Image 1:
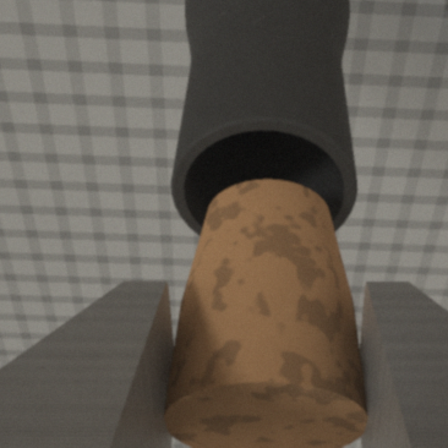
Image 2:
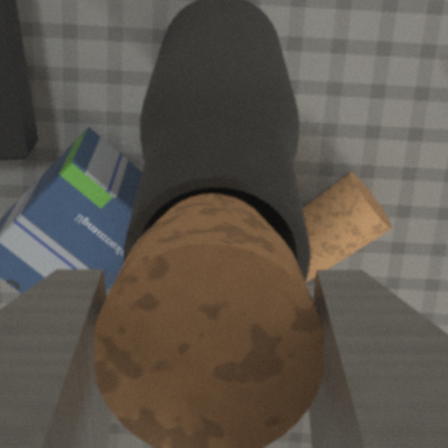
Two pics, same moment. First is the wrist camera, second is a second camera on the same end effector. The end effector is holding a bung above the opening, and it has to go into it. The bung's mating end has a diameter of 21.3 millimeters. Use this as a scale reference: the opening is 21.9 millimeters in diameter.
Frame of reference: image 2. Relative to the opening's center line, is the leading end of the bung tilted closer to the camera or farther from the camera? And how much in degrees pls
9.7 deg farther
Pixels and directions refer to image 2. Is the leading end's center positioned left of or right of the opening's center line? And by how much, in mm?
1 mm left
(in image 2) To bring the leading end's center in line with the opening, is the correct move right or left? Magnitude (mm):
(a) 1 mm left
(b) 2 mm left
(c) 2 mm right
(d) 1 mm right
d
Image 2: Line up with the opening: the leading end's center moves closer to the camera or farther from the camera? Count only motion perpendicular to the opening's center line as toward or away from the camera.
farther
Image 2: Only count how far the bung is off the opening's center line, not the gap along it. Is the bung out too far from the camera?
No
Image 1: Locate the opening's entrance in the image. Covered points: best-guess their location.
[264, 194]
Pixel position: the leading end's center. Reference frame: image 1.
[268, 218]
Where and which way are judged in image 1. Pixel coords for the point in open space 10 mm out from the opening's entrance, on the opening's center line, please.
[263, 247]
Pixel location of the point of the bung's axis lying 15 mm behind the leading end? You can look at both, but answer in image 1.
[267, 317]
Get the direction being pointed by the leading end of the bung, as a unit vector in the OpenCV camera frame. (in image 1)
[0.00, -0.75, 0.66]
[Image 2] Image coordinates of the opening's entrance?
[217, 260]
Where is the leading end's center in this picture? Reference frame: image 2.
[212, 254]
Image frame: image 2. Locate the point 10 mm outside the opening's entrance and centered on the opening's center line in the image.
[216, 301]
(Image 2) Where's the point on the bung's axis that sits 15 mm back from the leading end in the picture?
[210, 300]
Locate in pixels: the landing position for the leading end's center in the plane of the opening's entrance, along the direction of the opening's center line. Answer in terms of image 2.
[212, 245]
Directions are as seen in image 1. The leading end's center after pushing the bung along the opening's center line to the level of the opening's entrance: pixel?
[268, 205]
